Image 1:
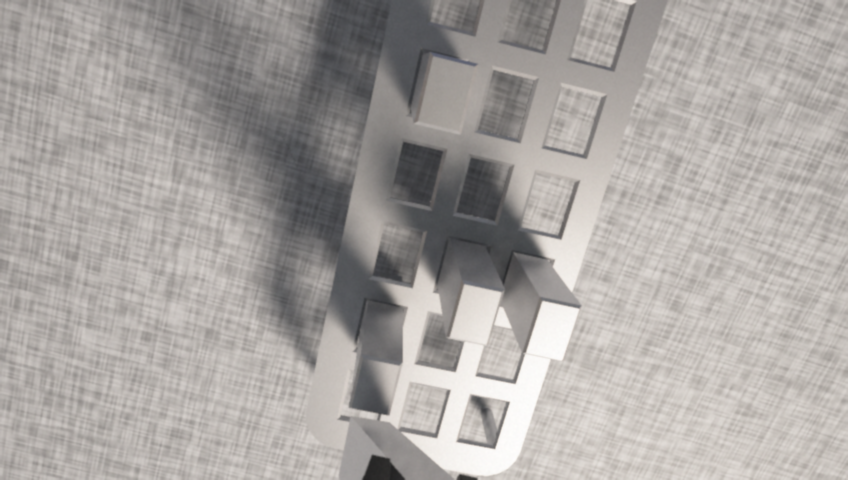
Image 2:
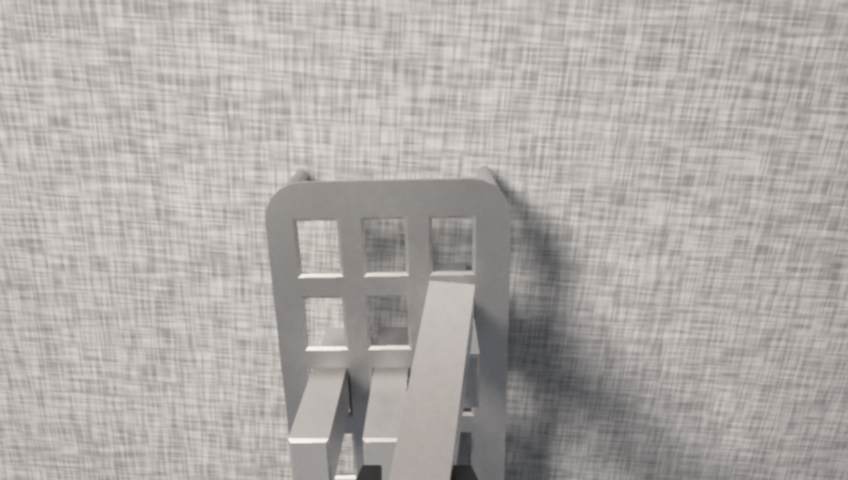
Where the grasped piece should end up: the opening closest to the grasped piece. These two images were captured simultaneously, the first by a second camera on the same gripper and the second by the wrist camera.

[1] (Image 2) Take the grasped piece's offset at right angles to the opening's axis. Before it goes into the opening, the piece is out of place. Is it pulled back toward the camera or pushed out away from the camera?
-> Pushed out
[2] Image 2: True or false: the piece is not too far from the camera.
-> False
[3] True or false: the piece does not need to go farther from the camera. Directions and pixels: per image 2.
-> True
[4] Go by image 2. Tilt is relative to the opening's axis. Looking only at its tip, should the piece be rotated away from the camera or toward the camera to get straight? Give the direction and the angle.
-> Away from the camera, 23.3°
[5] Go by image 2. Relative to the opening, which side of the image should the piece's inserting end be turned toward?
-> Left
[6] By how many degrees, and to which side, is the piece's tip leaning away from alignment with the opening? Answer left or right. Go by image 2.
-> 10.9 degrees, right
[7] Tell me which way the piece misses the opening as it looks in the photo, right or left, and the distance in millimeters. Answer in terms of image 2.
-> Left, 2 millimeters
